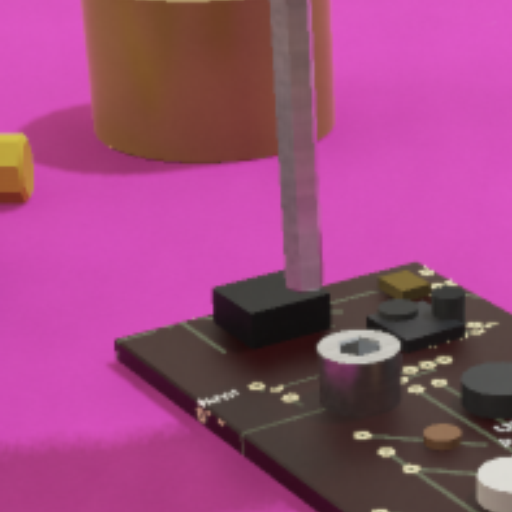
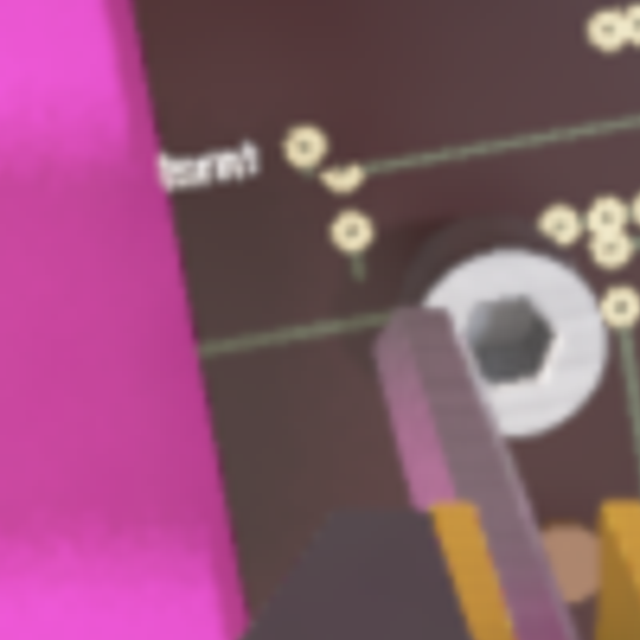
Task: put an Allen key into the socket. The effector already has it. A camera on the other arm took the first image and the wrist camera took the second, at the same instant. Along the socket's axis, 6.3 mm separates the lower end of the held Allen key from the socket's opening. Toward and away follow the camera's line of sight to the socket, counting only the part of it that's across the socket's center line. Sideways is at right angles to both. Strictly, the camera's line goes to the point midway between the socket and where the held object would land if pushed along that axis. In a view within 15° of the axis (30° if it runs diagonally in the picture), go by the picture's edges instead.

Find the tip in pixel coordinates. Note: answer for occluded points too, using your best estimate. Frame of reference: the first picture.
(304, 286)
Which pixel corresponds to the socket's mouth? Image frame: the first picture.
(359, 346)
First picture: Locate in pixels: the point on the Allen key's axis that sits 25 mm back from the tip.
(291, 28)
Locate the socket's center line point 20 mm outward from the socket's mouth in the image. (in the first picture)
(351, 149)
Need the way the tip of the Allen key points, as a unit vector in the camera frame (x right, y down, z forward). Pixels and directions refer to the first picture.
[0.00, 0.86, 0.51]
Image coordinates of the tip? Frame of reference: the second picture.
(421, 345)
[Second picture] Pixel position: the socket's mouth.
(509, 344)
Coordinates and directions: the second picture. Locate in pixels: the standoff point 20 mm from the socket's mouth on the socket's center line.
(590, 541)
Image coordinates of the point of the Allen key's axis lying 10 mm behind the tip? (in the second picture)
(451, 440)
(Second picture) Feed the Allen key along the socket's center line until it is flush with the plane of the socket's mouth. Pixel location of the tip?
(405, 294)
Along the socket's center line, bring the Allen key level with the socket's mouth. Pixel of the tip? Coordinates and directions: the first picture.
(308, 345)
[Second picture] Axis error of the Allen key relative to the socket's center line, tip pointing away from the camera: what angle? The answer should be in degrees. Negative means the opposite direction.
0
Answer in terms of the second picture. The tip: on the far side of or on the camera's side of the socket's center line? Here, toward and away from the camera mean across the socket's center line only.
camera's side
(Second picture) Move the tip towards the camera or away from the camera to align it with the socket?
away
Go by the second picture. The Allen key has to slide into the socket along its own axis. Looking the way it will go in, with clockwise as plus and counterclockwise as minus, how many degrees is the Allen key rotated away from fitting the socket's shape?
+10°
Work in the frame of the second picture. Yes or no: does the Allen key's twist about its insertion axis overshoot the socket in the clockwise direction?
Yes
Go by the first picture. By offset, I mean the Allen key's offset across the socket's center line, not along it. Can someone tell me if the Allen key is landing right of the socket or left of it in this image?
It's landing left of it.
